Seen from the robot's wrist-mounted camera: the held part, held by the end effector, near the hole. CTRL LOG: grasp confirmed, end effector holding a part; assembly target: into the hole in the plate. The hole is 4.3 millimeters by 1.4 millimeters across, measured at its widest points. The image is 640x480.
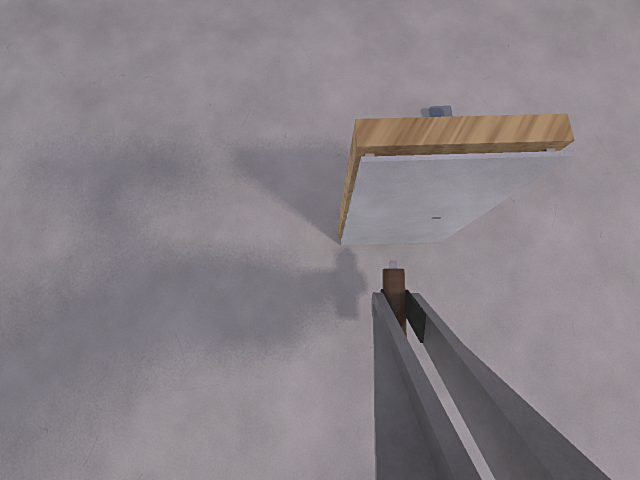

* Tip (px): [393, 260]
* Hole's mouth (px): [436, 218]
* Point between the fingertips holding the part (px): [393, 300]
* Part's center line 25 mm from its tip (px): [394, 307]
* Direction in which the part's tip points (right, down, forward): [0.02, -0.98, 0.21]
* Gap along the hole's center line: 18.6 mm
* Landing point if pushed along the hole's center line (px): [390, 228]
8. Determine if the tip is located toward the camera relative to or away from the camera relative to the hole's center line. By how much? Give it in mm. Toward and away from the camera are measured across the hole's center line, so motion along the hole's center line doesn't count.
Away, 10.3 mm
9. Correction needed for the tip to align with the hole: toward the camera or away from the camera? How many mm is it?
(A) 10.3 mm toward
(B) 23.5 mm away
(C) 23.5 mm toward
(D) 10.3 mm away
A
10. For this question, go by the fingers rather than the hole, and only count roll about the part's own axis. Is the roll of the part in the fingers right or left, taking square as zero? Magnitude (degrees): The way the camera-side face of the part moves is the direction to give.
Can't tell exactly from this view: somewhere between 20 degrees left and 41 degrees right. I'd look again from closer, or from another side.
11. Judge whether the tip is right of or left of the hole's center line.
Left
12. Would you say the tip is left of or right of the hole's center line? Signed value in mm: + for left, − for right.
24.4
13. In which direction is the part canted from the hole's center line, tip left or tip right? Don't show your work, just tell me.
Right
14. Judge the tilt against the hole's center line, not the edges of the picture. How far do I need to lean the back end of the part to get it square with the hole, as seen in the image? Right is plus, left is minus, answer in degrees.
4°
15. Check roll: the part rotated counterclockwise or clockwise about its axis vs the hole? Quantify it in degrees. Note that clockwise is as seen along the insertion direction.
Hard to tell from this view: somewhere between 46 degrees clockwise and 15 degrees counterclockwise. A closer look or another angle would help.
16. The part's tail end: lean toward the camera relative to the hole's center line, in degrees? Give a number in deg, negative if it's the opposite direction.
-1
